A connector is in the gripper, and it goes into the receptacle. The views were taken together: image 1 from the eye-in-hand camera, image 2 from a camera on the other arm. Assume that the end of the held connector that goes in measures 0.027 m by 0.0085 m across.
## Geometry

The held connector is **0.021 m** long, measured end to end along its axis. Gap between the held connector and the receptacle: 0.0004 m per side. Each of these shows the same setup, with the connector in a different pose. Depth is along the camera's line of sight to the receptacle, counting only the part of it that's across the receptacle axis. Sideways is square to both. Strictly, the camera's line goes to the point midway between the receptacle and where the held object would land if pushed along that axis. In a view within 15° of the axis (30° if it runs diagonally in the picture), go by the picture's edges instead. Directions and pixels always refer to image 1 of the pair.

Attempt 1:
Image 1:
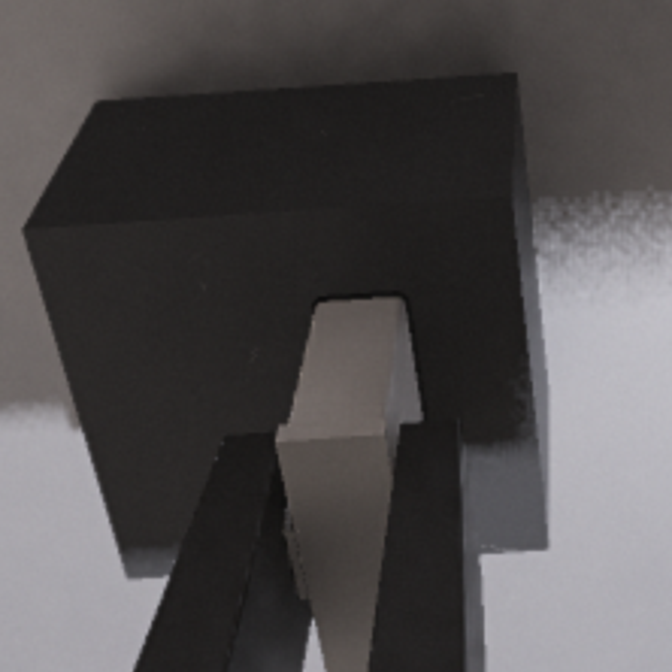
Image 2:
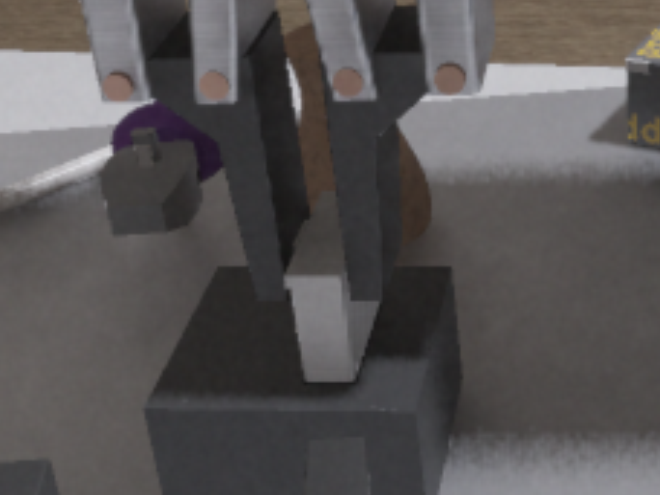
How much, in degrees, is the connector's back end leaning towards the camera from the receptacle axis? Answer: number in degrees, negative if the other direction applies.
0
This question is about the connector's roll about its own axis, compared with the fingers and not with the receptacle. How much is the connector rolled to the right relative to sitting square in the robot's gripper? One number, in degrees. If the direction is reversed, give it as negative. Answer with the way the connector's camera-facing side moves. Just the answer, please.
0
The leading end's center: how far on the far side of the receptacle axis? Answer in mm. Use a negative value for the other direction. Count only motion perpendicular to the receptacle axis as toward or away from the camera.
0
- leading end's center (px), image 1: (378, 408)
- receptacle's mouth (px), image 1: (378, 408)
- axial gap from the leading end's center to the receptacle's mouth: 0 mm

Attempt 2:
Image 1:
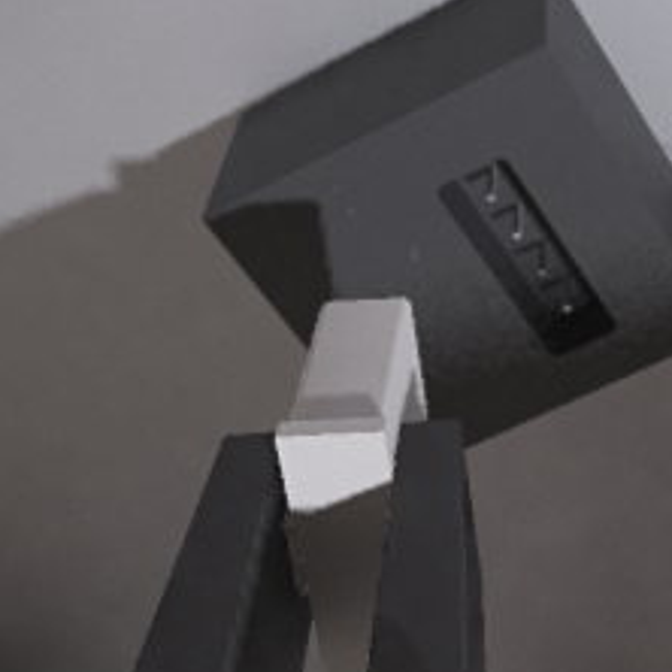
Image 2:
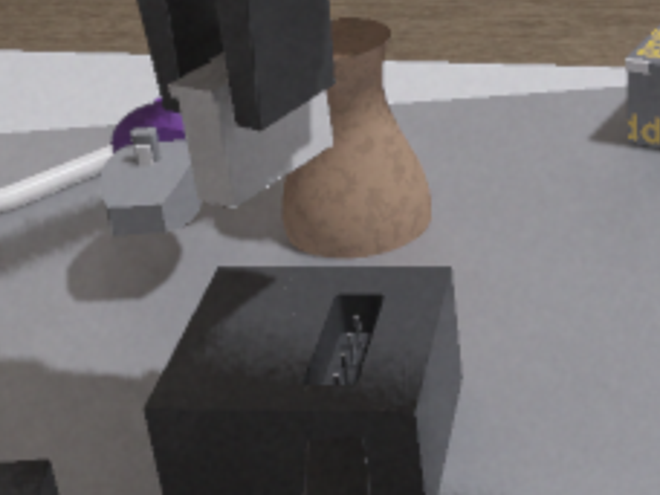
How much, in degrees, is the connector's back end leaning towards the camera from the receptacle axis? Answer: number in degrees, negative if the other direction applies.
+1
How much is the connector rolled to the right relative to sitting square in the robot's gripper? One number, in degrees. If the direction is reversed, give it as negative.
0
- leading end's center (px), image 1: (383, 410)
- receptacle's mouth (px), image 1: (529, 261)
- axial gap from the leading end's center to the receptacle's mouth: 28 mm

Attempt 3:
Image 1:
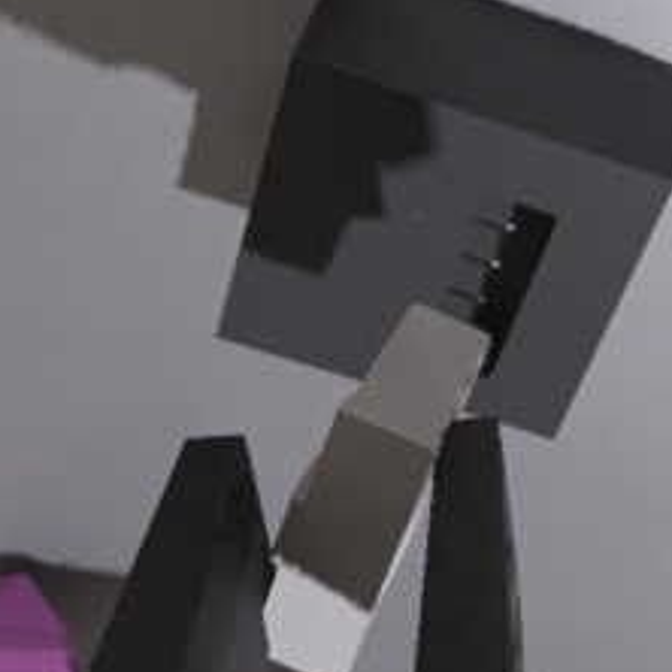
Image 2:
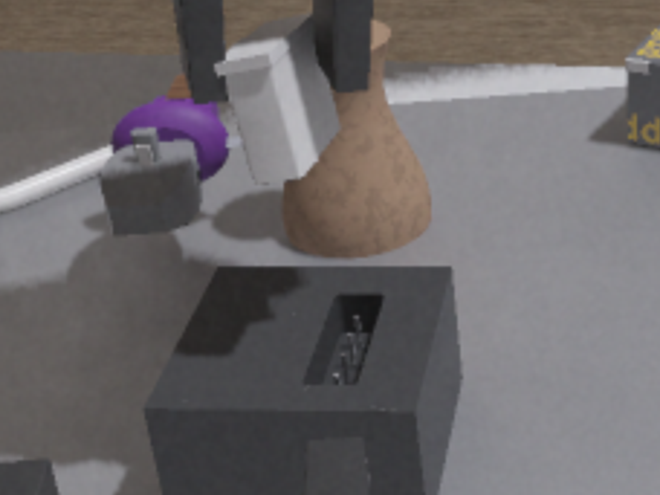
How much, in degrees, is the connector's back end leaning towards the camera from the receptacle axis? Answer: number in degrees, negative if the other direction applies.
+10
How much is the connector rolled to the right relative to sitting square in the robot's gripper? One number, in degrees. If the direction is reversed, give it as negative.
+25
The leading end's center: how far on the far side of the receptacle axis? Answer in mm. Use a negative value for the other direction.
-8
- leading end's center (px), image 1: (411, 423)
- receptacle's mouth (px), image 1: (486, 290)
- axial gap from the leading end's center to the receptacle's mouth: 31 mm

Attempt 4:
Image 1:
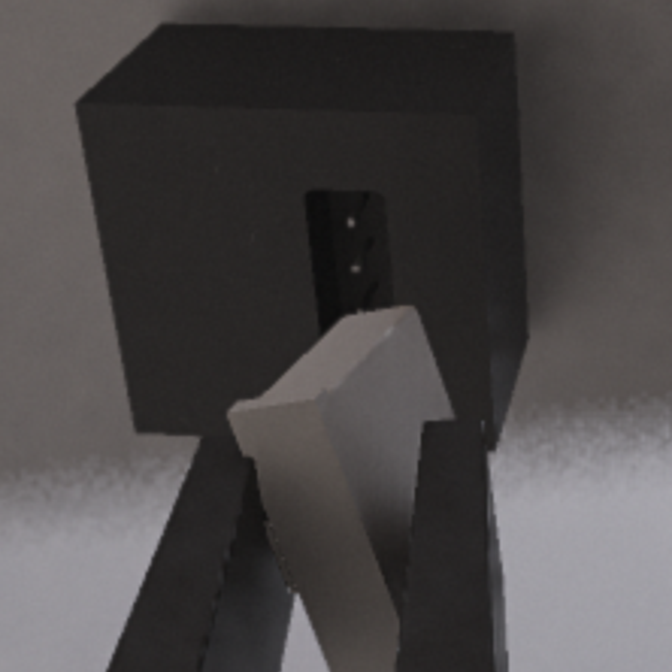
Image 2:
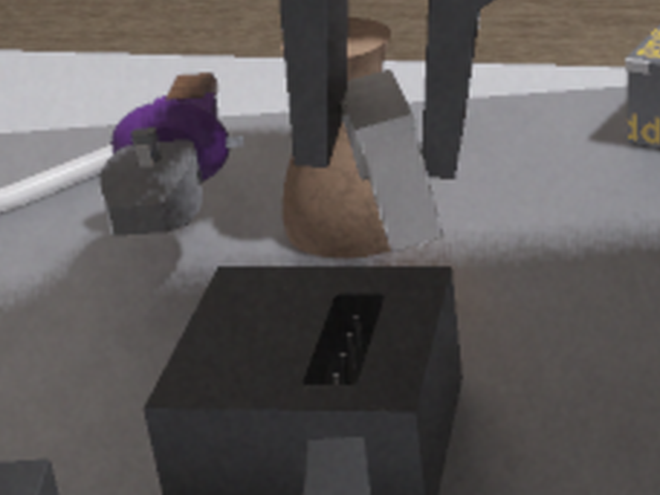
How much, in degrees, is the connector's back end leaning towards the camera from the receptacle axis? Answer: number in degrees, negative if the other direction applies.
+1
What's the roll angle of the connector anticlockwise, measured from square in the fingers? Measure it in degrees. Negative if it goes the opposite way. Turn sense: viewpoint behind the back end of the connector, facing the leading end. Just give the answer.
+14
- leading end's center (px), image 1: (422, 431)
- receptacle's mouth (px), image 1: (354, 298)
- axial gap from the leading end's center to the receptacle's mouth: 24 mm
